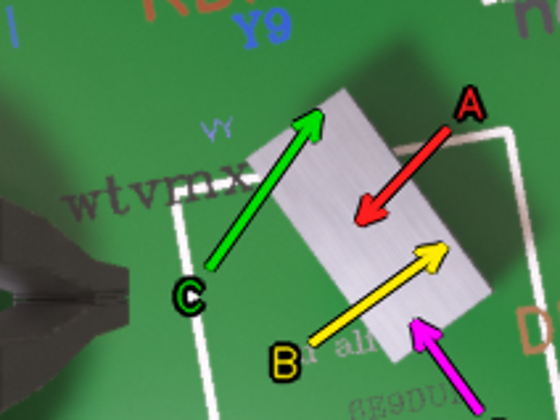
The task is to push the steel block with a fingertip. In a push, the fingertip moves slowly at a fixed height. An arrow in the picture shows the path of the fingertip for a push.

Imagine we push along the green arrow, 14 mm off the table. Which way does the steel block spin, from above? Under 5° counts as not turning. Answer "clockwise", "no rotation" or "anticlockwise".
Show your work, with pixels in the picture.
The push goes from [210, 266] to [317, 114].
In the picture, it goes mostly up.
The center of mass is at [375, 227].
The push's line passes left of the center of mass.
Pushing up, left of the center of mass, turns it clockwise.
Answer: clockwise
